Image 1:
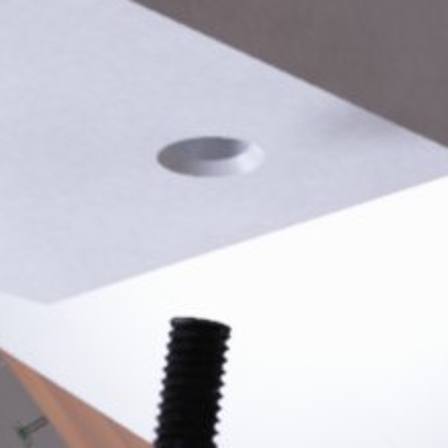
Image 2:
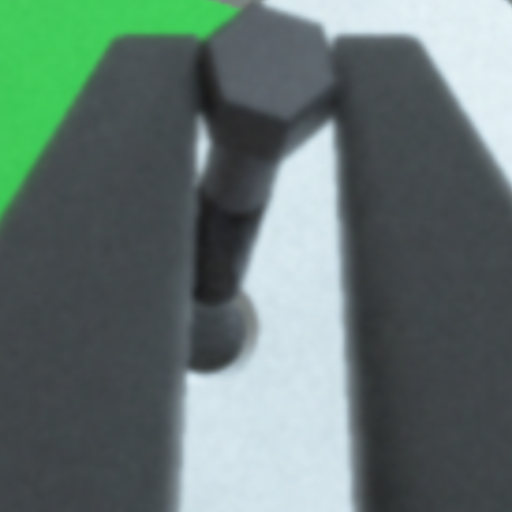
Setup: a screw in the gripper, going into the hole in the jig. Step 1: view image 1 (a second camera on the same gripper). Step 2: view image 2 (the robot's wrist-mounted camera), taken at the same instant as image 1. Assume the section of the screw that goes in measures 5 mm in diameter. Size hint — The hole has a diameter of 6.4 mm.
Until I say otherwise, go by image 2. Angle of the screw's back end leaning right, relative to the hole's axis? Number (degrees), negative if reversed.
9

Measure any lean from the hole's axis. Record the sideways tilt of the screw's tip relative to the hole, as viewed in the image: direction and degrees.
Left, 9°

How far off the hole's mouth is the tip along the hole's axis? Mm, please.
12.4 mm

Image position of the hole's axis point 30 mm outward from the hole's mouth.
(192, 182)

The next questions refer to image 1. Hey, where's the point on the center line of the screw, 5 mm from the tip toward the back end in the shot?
(191, 396)

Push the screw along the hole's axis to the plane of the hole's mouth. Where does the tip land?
(201, 156)

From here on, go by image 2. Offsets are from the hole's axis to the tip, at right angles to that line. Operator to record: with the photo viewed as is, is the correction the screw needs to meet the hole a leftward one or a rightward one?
Leftward

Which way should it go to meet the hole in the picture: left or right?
Left

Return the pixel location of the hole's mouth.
(204, 328)

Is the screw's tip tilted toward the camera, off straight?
Yes.

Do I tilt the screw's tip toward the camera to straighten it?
No.

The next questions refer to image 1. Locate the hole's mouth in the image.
(210, 157)

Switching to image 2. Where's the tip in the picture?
(209, 275)

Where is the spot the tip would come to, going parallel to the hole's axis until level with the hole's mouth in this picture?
(213, 330)

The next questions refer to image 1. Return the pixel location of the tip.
(201, 322)

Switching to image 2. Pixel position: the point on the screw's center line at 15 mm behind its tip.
(238, 177)

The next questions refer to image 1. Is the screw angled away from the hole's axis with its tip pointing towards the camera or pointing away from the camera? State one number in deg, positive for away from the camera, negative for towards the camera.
-6

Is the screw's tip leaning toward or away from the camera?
It's leaning toward the camera.
